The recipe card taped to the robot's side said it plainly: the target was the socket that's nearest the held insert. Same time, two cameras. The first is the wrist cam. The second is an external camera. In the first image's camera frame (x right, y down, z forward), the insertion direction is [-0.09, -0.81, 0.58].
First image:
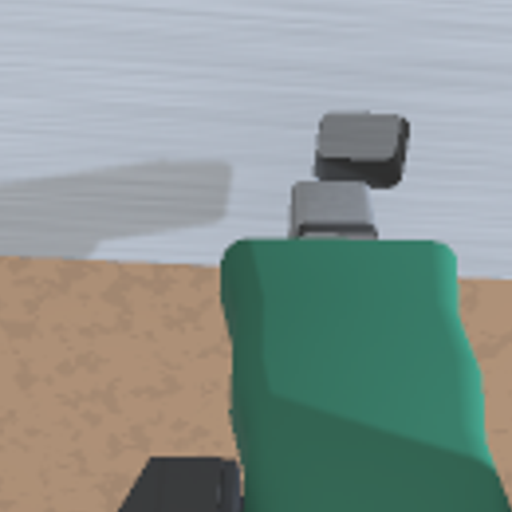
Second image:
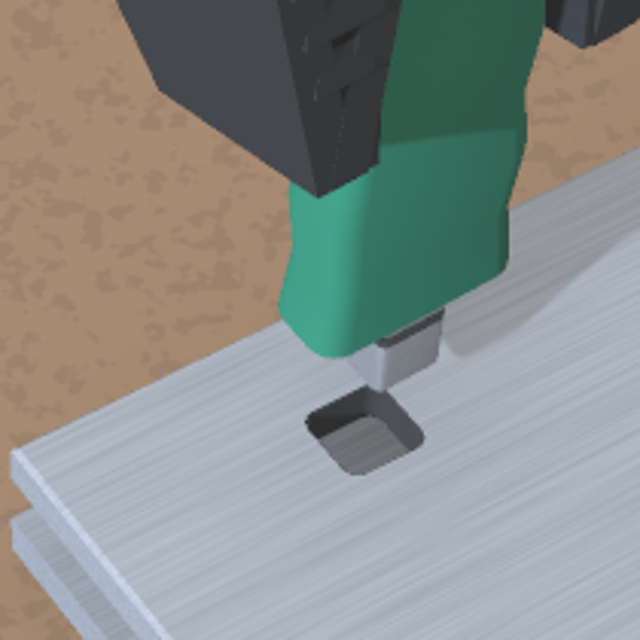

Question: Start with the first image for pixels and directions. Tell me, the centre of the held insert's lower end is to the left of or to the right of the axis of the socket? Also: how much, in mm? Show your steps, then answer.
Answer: Leading end at [328, 212], socket at [361, 151]
Gap along the axis ≈ 4.8 mm
Pushed straight in, it lands at [323, 169]
Its miss has a component of 39.7 px left
Scale that way ≈ 13.91 px/mm
Offset = 39.7 / 13.91 = 2.9 mm
Answer: left, 2.9 mm
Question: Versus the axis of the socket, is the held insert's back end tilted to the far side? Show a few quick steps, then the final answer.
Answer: If it were straight, the held insert would be seen about 40° from end-on
It's seen about 37° from end-on
Its back end leans 40 - 37 = 3° to the near side, so its leading end points to the far side
Answer: no
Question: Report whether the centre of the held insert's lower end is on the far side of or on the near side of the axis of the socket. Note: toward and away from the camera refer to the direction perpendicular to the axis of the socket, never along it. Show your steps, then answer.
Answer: The first image: leading end at [328, 212], socket at [361, 151]
The second image: leading end at [385, 351], socket at [365, 429]
Let g be the gap along the axis, d the offset away from the first image's camera, and s the offset to the right in the first image
s ≈ -2.9 mm
In the first image it looks 3.8 mm out along the axis: 0.61 g + 0.79 d + 0.01 s = 3.8
In the second image it looks 0.9 mm across the axis (right is positive): -0.78 d - 0.63 s = 0.9
Solving: g = 4.7 mm, d = 1.2 mm
Answer: far side
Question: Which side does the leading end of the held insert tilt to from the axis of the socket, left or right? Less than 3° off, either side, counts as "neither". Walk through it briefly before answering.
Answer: Leading end at [328, 212]
20 mm back along its center line: [357, 405]
If it were straight, that would be at [350, 417]
The difference has a component of 7.9 px right
At about 15.73 px/mm, that's 7.9 / 15.73 = 0.5 mm
Its back end leans asin(0.5 / 20) = 1° that way, so its leading end points left
Answer: neither
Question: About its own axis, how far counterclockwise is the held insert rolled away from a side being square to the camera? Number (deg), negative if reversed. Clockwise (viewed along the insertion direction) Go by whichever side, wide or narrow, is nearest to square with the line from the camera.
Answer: -12
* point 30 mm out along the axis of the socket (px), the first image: [401, 461]
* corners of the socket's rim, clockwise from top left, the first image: [322, 111], [410, 117], [398, 189], [313, 184]
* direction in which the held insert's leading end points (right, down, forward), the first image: [-0.12, -0.78, 0.62]
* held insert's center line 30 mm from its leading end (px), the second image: [422, 54]
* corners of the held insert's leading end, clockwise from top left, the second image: [328, 342], [393, 307], [442, 361], [376, 397]
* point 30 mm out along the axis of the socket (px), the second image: [390, 121]
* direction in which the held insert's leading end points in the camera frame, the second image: [-0.09, 0.66, 0.74]
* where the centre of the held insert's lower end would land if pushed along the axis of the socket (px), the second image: [381, 397]
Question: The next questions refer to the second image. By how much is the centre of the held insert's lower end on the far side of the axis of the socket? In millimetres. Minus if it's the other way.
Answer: 2.9
